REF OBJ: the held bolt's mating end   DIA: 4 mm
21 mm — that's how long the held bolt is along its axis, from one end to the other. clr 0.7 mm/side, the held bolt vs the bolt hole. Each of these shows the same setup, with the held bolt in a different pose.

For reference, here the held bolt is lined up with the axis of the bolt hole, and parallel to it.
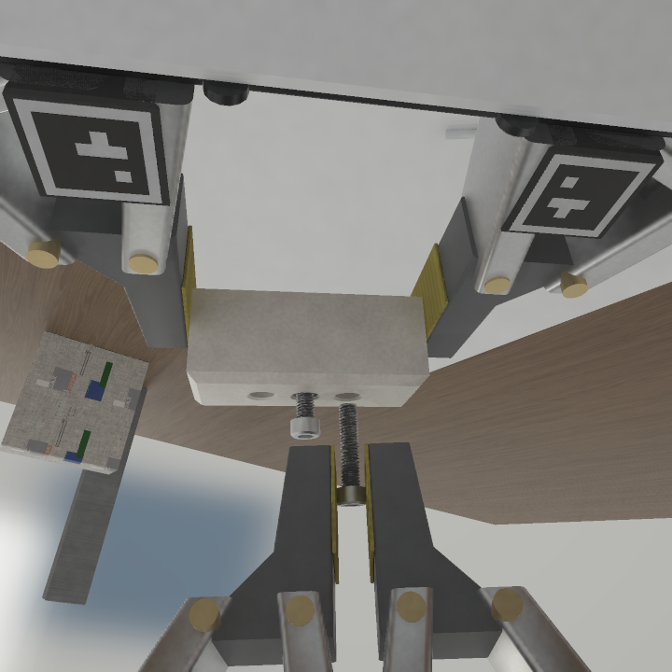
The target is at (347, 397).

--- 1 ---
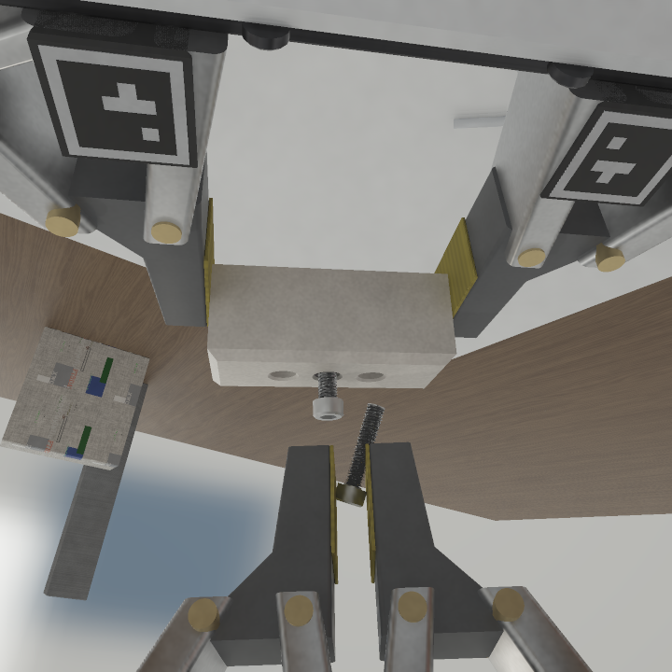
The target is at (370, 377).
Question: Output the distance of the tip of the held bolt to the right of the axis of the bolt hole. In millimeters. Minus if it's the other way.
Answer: 0.9
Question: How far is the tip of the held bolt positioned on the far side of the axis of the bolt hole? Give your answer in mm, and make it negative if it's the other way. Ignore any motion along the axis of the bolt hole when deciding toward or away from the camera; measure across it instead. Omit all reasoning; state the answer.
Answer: 3.4
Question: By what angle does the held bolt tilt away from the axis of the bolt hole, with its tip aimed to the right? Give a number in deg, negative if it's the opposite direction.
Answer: 19.6
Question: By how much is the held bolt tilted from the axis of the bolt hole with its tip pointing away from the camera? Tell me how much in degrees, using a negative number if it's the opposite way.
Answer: -6.3

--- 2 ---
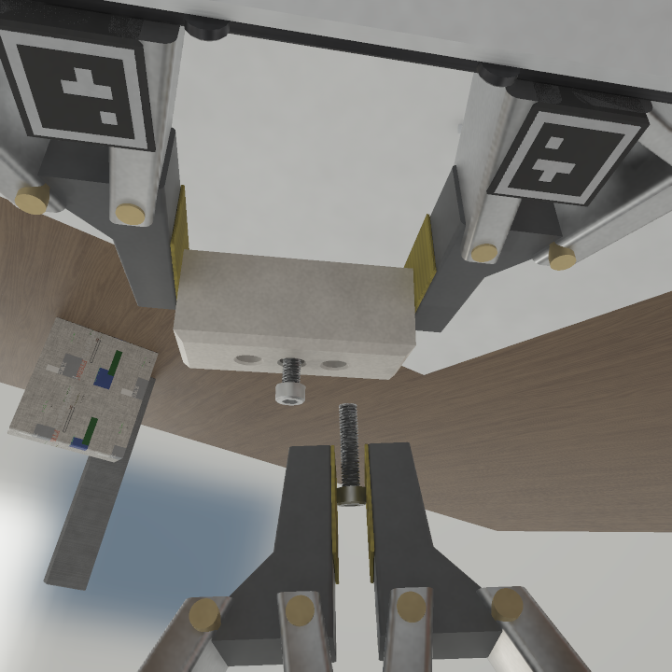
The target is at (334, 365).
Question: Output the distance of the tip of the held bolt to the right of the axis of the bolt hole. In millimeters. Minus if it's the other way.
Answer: 3.0
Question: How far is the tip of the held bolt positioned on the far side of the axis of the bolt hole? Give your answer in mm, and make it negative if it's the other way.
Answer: 2.2
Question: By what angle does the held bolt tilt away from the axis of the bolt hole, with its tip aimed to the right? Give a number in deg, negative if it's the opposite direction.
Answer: -2.6
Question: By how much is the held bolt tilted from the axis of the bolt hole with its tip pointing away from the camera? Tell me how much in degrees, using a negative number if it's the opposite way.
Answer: 0.0

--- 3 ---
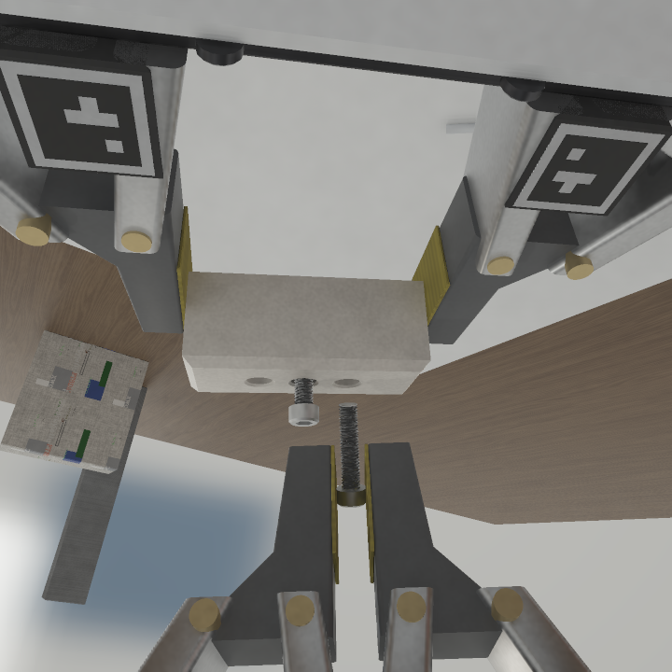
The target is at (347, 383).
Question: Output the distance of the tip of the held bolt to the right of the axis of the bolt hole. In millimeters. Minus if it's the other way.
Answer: 0.0
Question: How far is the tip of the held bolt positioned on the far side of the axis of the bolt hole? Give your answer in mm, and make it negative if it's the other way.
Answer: -1.6
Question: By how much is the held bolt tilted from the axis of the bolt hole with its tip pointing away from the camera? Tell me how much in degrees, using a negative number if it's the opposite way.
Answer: -24.5

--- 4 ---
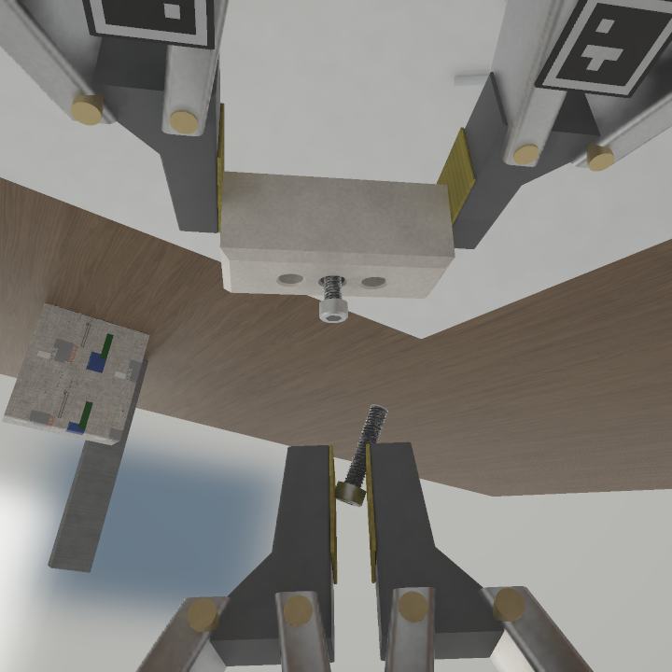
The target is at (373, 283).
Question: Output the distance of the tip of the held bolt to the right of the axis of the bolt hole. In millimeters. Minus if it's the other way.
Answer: -0.2
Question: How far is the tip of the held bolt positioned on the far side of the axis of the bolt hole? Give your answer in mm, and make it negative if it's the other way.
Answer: 4.8
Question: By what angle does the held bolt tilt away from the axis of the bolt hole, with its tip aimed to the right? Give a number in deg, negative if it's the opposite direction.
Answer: 21.9
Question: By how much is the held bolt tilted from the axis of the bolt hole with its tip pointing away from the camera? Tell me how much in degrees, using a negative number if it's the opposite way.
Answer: 1.8

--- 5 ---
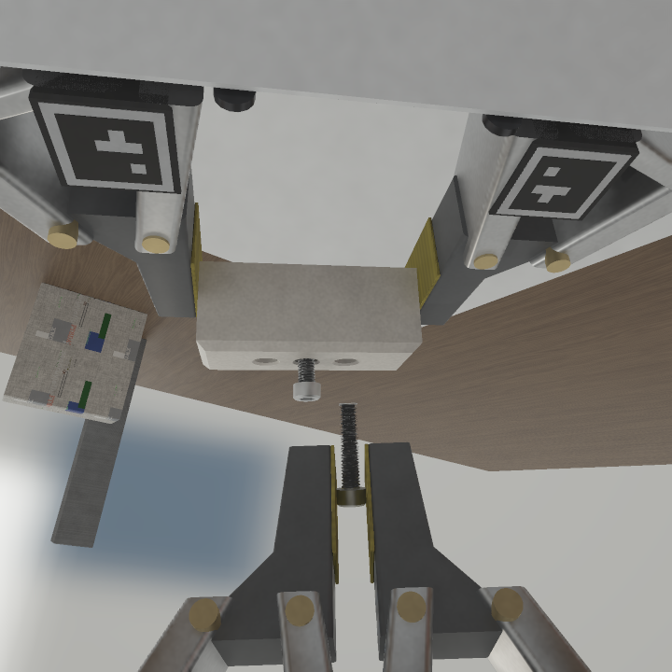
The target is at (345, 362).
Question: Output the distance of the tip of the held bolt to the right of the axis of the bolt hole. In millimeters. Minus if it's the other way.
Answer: 0.1
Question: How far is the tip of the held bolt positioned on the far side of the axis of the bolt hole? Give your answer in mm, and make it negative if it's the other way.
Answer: -9.8
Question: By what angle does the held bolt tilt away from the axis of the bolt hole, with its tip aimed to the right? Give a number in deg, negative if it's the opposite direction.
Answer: 0.2
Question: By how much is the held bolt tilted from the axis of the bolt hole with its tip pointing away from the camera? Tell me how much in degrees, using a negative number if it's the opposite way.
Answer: -9.9

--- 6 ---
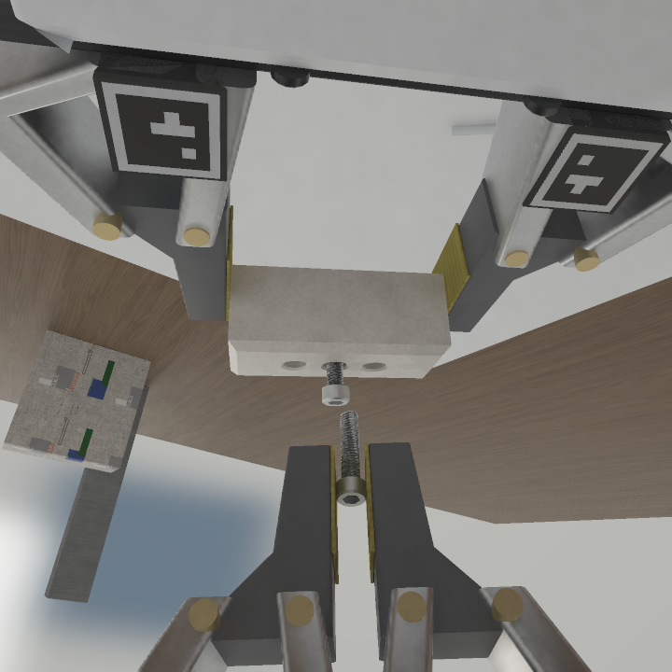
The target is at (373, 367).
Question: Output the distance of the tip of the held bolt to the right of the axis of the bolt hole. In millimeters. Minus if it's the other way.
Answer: -6.1
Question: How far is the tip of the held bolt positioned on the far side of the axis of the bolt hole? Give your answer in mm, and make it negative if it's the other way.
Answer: -1.7
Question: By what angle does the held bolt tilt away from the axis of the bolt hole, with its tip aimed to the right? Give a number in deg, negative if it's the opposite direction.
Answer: -0.1
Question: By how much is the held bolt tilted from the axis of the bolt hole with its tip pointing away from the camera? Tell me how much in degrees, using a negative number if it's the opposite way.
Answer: 23.3

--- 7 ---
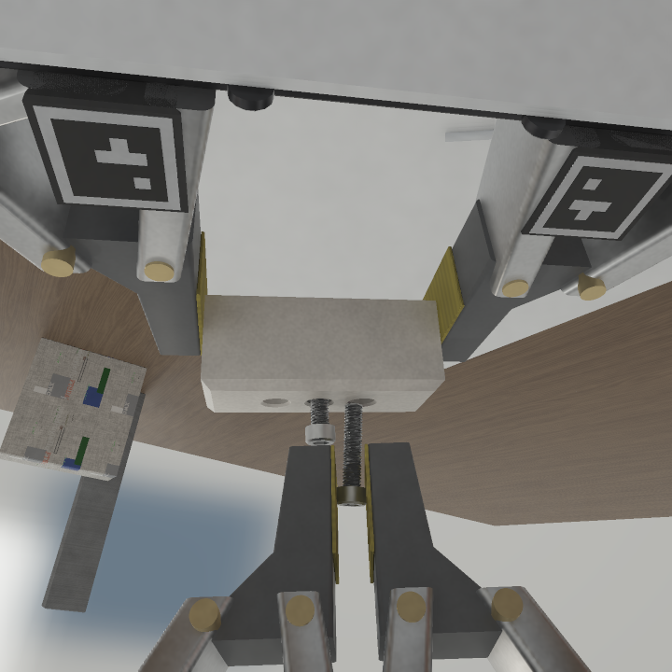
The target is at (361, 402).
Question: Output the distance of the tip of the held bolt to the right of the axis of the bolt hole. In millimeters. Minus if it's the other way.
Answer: -1.8
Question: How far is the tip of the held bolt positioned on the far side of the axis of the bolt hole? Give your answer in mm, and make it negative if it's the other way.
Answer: 0.5
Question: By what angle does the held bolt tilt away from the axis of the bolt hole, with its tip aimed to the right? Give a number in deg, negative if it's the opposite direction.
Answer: 4.6
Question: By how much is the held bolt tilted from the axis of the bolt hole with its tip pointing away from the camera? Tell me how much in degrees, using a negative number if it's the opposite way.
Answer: -0.1
